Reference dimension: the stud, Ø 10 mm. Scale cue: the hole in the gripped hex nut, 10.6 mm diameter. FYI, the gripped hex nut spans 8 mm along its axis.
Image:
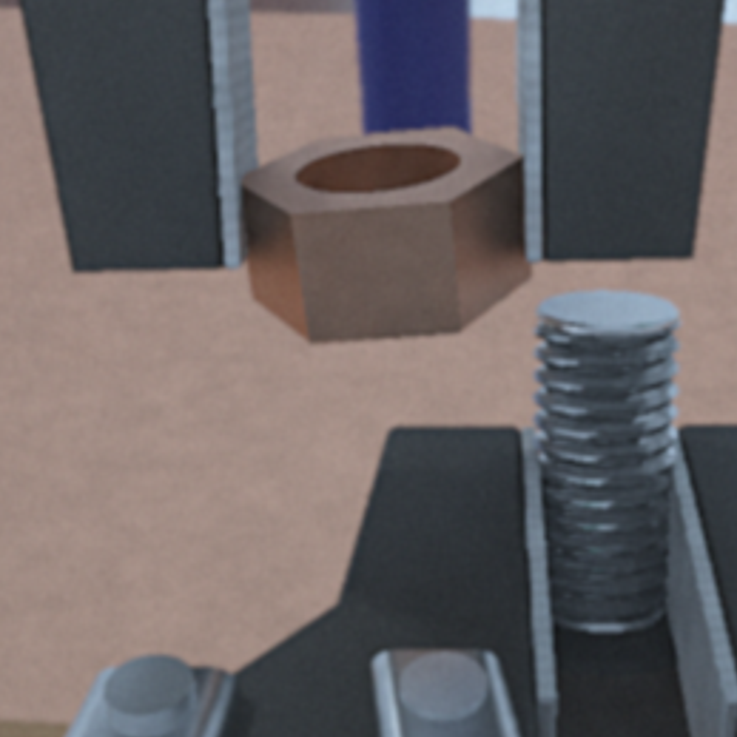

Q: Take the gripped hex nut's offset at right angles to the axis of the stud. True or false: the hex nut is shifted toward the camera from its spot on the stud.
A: True

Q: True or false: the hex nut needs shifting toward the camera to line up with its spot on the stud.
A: False

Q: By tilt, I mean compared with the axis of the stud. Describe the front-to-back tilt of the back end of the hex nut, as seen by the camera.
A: Leaning toward the camera

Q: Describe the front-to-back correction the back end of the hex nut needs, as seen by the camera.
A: Leaning away from the camera

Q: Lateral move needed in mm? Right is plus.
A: 14.2 mm

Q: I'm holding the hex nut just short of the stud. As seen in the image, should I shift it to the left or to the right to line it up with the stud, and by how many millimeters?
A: To the right, 14.2 mm

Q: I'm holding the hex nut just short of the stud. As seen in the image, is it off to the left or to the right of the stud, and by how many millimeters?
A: To the left, 14.2 mm

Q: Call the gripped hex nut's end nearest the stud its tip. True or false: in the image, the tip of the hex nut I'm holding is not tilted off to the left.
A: True
